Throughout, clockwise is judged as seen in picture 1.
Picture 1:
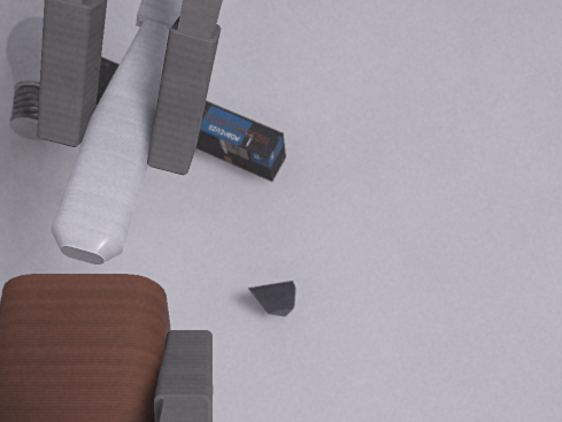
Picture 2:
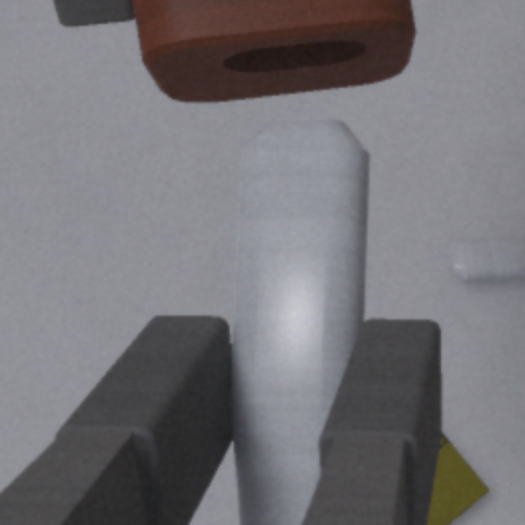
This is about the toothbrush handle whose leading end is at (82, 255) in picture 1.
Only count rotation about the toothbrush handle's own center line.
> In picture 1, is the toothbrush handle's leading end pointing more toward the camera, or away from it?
Toward
